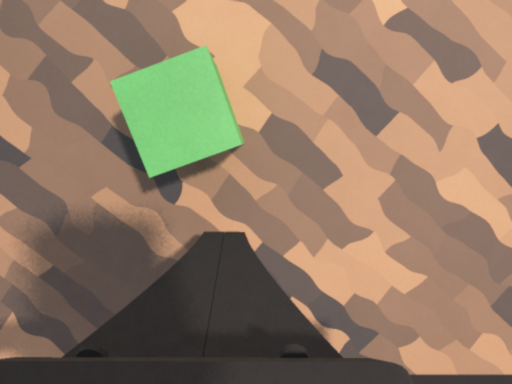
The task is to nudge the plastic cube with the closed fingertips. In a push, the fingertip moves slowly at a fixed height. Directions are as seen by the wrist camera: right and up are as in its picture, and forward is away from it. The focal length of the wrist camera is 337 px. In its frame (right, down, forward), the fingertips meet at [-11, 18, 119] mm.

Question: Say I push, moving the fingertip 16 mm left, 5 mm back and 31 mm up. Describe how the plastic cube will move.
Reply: It slides, and turns clockwise by about 20° (seen from above).

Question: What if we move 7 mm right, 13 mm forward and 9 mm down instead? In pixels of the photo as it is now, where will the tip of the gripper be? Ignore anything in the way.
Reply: [244, 262]
